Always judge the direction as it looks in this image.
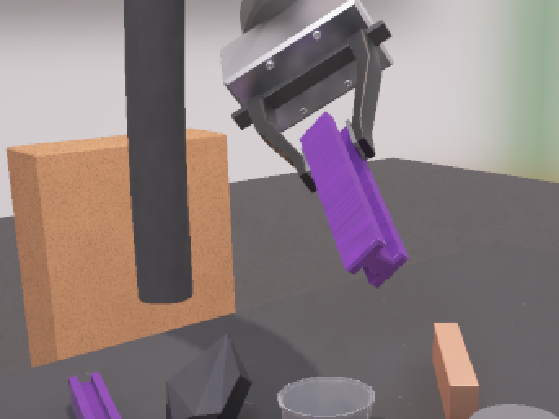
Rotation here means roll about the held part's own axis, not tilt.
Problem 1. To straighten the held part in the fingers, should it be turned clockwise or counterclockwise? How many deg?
Clockwise, 17.0 degrees
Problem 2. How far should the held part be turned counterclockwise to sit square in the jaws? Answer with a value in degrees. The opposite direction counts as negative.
-17.0
